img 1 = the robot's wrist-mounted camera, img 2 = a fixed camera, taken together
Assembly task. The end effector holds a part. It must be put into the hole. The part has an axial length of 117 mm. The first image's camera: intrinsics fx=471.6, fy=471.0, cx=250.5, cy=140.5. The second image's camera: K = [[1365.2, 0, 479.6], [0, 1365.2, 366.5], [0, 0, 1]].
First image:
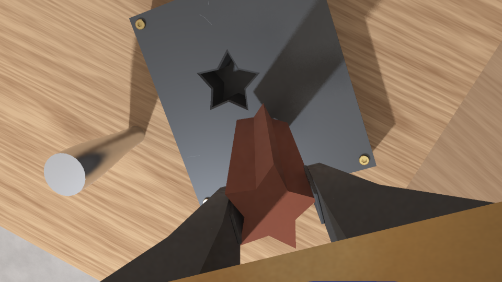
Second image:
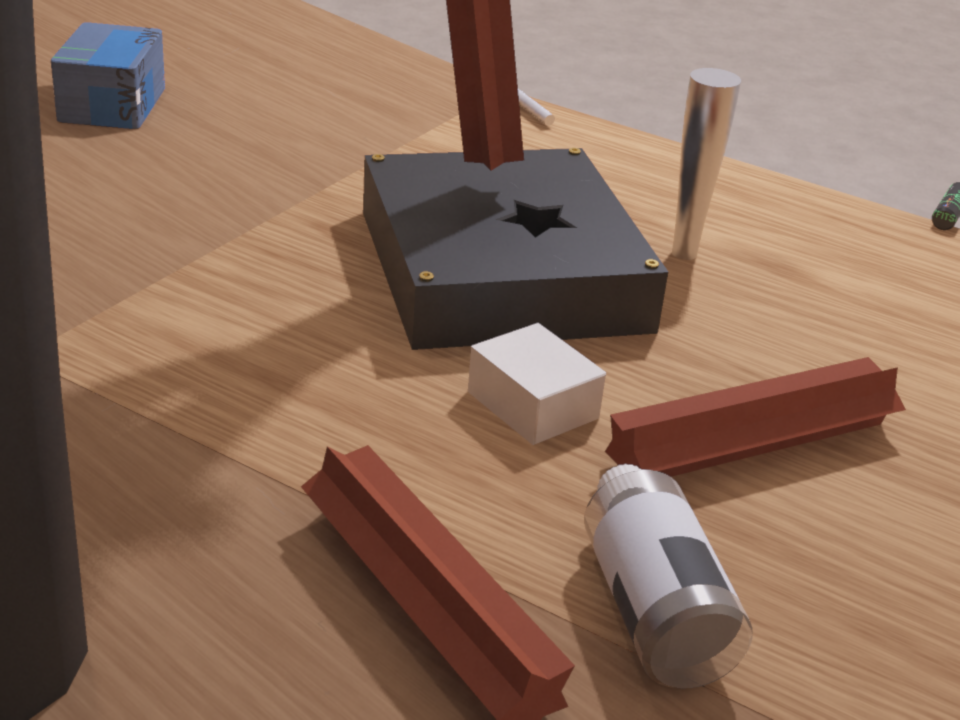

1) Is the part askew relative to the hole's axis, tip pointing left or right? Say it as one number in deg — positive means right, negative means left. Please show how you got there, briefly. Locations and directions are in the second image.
Tip at (495, 157)
50 mm back along its center line: (484, 48)
If it were straight, that would be at (505, 48)
The difference has a component of 20.3 px left
At about 2.37 px/mm, that's 20.3 / 2.37 = 8.6 mm
Its back end leans asin(8.6 / 50) = 10° that way, so its tip points right
Answer: 10

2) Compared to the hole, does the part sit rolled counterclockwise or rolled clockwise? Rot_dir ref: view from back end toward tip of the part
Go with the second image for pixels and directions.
clockwise

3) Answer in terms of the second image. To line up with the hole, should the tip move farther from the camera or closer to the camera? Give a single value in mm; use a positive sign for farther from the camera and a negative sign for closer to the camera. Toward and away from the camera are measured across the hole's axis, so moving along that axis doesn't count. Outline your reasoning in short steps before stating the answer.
The second image: tip at (495, 157), hole at (537, 217)
The first image: tip at (261, 129), hole at (228, 83)
Let g be the gap along the axis, d the offset away from the second image's camera, and s the offset to the right in the second image
s ≈ -20.7 mm
In the second image it looks 24.6 mm out along the axis: 0.89 g + 0.45 d + 0.01 s = 24.6
In the first image it looks 29.7 mm across the axis (down is positive): 0.89 d - 0.46 s = 29.7
Solving: g = 16.4 mm, d = 22.7 mm
Answer: -22.7

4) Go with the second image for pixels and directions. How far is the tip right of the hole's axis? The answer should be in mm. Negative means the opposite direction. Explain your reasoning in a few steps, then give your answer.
Tip at (495, 157), hole at (537, 217)
Gap along the axis ≈ 16.3 mm
Pushed straight in, it lands at (492, 190)
Its miss has a component of 46.9 px left
Scale that way ≈ 2.26 px/mm
Offset = 46.9 / 2.26 = 20.8 mm
Answer: -20.8
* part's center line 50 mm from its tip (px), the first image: (264, 152)
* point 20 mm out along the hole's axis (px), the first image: (219, 88)
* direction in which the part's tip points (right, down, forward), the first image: [0.00, -0.23, 0.97]
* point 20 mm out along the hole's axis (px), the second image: (541, 175)
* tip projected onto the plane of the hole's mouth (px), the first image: (265, 123)

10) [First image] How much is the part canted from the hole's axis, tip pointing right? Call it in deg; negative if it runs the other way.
-10
